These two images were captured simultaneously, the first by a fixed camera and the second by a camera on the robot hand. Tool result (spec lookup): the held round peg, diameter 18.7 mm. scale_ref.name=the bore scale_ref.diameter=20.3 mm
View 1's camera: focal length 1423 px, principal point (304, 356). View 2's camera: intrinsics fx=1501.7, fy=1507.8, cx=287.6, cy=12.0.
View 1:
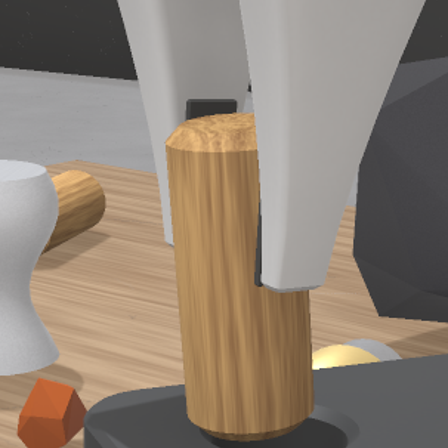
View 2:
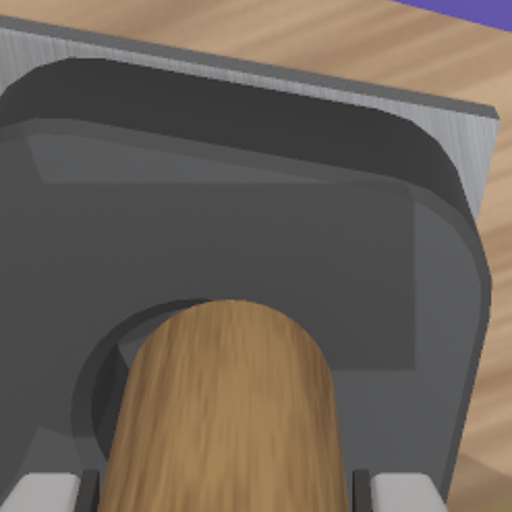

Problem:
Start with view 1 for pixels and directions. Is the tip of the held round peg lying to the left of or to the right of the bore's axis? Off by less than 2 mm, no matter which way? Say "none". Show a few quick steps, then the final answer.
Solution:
Tip at (251, 421), bore at (279, 428)
Gap along the axis ≈ 0.8 mm
Pushed straight in, it lands at (251, 426)
Its miss has a component of 28.0 px to the left
Scale that way ≈ 6.81 px/mm
Offset = 28.0 / 6.81 = 4.1 mm
Final answer: left

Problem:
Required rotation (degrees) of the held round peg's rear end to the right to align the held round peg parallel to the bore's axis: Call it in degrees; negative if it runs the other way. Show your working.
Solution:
Tip at (251, 421)
30 mm back along its center line: (238, 223)
If it were straight, that would be at (256, 221)
The difference has a component of 16.9 px to the left
At about 7.14 px/mm, that's 16.9 / 7.14 = 2.4 mm
Its rear end leans asin(2.4 / 30) = 5° that way, so its tip points to the right
Final answer: 5

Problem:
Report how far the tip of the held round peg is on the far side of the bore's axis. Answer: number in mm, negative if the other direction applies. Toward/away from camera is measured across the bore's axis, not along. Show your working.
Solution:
View 1: tip at (251, 421), bore at (279, 428)
View 2: tip at (230, 392), bore at (199, 419)
Let g be the gap along the axis, d the offset away from view 1's camera, and s the offset to the right in view 1
s ≈ -4.1 mm
In view 1 it looks 0.9 mm out along the axis: 0.93 g + 0.36 d = 0.9
In view 2 it looks 2.4 mm across the axis (right is positive): 0.89 d - 0.46 s = 2.4
Solving: g = 0.7 mm, d = 0.6 mm
Final answer: 0.6

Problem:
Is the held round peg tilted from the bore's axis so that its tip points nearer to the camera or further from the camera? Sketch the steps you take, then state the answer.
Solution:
If it were straight, the held round peg would be seen about 69° from end-on
It's seen about 68° from end-on
Its rear end leans 69 - 68 = 1° nearer to the camera, so its tip points further from the camera
Final answer: further
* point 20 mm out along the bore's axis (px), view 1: (283, 297)
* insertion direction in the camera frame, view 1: [-0.03, 0.95, 0.31]
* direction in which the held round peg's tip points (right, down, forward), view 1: [0.05, 0.94, 0.34]
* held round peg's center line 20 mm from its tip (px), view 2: (225, 494)
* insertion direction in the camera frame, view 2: [0.00, -0.22, 0.98]
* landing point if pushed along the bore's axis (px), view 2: (230, 388)
